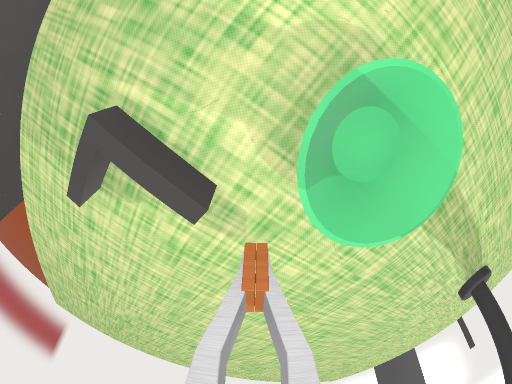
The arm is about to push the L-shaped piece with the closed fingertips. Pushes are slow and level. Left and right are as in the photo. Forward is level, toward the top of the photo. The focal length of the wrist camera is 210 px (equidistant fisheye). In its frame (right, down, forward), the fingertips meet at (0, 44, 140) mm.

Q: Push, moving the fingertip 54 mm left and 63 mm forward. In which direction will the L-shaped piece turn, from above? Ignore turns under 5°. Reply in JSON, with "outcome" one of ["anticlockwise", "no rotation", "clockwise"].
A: {"outcome": "anticlockwise"}

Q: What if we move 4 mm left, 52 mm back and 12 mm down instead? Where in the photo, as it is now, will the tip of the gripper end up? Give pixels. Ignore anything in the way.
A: (251, 283)

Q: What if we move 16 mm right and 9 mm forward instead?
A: (279, 247)
